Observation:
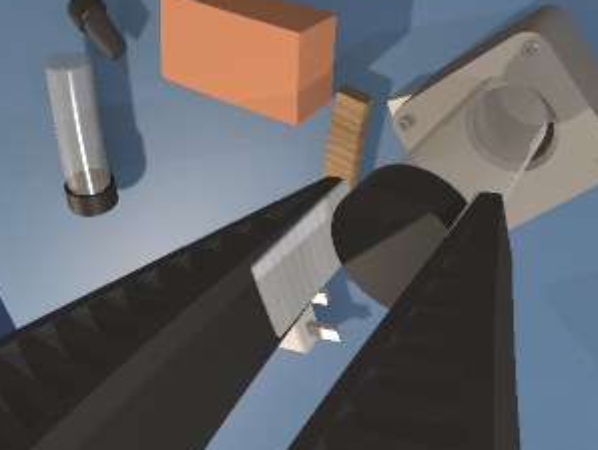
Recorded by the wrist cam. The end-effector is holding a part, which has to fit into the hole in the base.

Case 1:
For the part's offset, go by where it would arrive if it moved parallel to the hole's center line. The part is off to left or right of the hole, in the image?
Right

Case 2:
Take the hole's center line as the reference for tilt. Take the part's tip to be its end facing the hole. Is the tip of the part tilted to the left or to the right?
The tip is tilted to the right.

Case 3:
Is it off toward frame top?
Yes

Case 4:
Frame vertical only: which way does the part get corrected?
Toward the bottom

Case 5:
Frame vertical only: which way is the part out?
Toward the top
